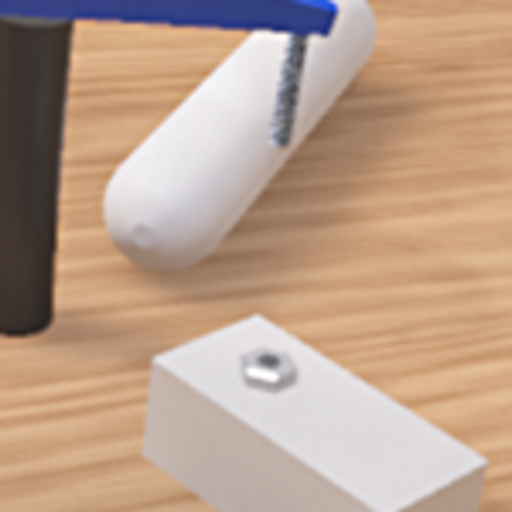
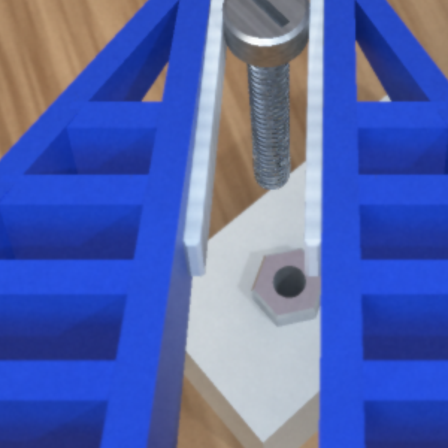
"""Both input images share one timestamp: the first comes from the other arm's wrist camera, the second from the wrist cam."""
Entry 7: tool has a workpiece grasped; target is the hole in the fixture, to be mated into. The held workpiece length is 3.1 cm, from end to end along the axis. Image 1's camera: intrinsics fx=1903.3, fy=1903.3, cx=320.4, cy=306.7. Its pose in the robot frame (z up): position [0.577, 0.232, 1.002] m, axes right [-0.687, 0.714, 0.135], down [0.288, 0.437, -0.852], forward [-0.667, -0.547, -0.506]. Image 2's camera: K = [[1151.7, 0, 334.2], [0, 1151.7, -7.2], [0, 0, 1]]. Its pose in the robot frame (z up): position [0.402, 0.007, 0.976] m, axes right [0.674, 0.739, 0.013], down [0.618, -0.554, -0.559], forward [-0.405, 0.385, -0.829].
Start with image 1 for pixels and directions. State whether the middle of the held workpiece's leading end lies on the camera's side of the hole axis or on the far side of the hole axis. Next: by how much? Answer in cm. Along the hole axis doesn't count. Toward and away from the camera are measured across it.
Far side, 0.05 cm
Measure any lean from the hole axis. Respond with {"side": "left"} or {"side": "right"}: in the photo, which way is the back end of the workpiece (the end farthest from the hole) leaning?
{"side": "right"}
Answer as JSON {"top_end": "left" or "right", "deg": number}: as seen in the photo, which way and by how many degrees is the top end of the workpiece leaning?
{"top_end": "right", "deg": 2}
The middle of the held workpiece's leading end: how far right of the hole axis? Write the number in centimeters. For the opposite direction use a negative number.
-0.37
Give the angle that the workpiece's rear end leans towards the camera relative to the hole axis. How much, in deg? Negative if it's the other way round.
1
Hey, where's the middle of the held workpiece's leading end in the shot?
[278, 143]
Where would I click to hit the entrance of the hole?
[269, 360]
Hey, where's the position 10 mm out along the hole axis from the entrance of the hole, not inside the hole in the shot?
[276, 313]
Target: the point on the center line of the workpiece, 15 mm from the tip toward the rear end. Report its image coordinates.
[293, 63]
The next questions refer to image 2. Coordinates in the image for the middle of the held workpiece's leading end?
[272, 174]
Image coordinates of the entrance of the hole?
[289, 281]
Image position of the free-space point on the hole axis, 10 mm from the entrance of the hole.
[287, 255]
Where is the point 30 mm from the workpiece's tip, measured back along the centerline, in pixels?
[266, 15]
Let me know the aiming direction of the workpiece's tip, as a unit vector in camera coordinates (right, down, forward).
[-0.03, 0.59, 0.81]
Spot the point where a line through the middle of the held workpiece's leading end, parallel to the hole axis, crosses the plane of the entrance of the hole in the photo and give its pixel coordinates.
[281, 306]
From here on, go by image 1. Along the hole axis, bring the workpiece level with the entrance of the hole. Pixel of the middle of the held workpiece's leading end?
[249, 356]
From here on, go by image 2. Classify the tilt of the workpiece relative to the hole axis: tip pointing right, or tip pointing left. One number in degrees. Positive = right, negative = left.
-1
